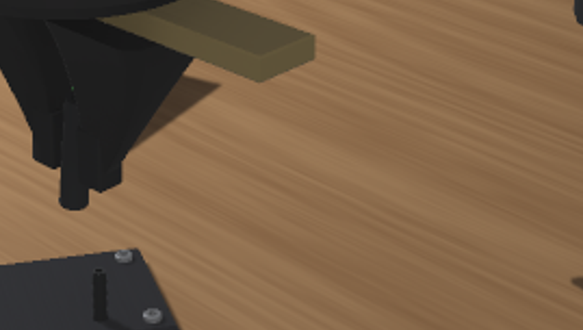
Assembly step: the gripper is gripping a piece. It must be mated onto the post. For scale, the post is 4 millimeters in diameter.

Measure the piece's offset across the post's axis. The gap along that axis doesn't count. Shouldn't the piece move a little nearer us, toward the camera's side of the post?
No
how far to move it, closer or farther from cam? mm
farther, 6.9 mm
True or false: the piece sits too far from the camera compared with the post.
False
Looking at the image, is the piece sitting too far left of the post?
Yes
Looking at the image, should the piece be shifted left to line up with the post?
No
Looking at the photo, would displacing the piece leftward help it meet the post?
No
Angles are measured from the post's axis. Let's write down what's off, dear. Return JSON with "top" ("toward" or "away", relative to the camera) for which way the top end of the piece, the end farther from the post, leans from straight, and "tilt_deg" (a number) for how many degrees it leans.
{"top": "toward", "tilt_deg": 5}
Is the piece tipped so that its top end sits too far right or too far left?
right
